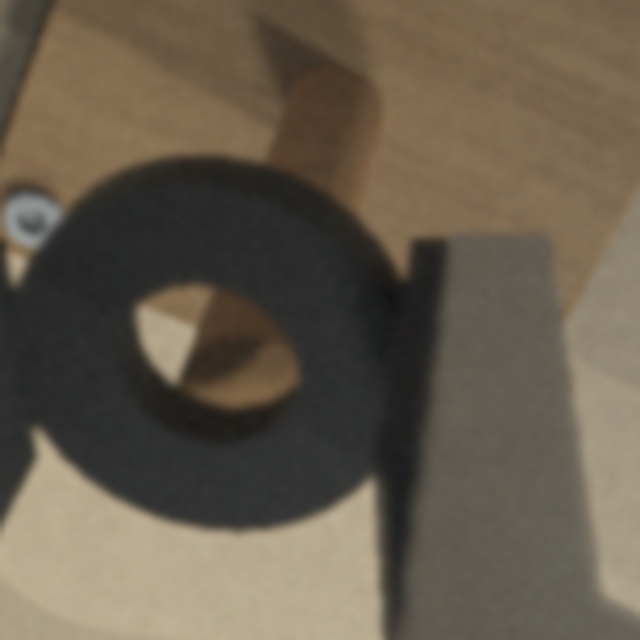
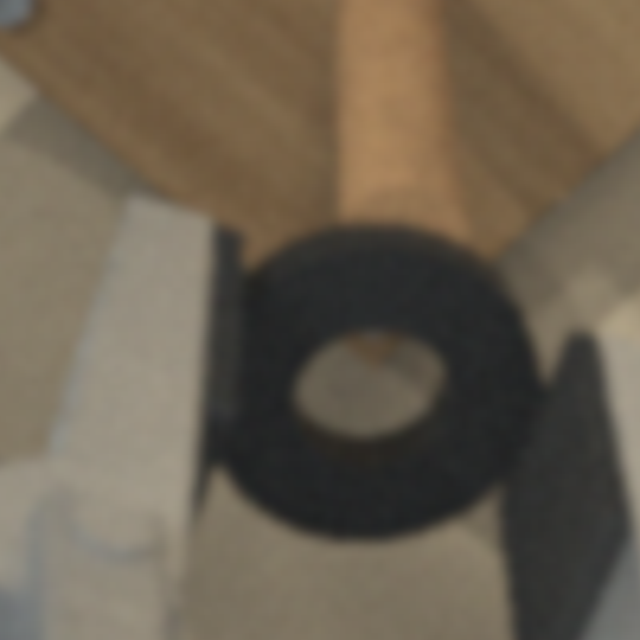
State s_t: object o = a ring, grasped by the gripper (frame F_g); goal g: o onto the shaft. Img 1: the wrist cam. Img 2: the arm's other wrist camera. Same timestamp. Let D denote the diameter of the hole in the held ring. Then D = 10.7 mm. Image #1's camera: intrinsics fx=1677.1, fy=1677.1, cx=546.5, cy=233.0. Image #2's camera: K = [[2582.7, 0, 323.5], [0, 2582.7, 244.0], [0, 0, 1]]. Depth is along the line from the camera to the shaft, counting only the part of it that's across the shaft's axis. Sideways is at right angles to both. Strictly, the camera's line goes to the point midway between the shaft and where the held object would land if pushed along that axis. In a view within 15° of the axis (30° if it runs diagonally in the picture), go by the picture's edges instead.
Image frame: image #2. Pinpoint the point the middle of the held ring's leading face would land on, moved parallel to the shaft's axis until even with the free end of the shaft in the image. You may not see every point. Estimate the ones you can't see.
(365, 333)
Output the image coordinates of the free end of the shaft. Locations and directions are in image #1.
(245, 397)
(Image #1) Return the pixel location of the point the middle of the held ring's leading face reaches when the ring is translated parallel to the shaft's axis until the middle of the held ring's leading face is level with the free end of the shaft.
(240, 291)
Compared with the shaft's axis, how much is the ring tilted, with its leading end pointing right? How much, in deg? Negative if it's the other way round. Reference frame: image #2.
-5
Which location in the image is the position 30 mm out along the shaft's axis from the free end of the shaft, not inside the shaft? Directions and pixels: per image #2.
(419, 468)
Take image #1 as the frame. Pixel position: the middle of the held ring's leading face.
(225, 330)
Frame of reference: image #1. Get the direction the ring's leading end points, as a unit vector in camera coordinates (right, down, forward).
[0.08, -0.45, 0.89]
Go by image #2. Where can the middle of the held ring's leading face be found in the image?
(367, 369)
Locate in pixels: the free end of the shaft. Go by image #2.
(404, 243)
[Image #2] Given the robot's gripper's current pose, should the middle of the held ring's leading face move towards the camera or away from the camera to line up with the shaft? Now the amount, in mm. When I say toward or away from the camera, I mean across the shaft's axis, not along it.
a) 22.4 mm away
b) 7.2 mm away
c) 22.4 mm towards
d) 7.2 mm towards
d
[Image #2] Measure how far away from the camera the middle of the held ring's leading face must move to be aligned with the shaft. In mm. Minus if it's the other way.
-7.2
